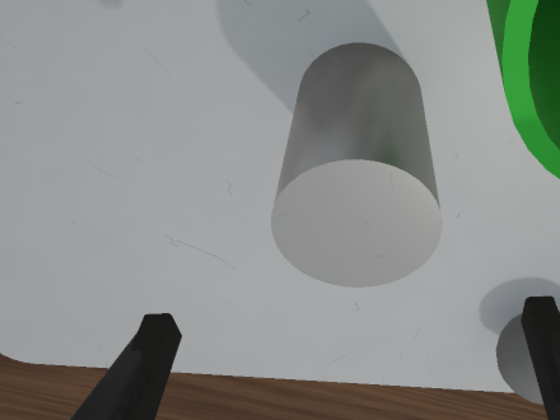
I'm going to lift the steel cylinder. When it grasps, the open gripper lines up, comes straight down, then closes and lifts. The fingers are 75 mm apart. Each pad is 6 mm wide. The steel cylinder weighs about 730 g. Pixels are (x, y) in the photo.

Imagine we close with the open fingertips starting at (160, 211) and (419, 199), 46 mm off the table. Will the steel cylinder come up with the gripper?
No.
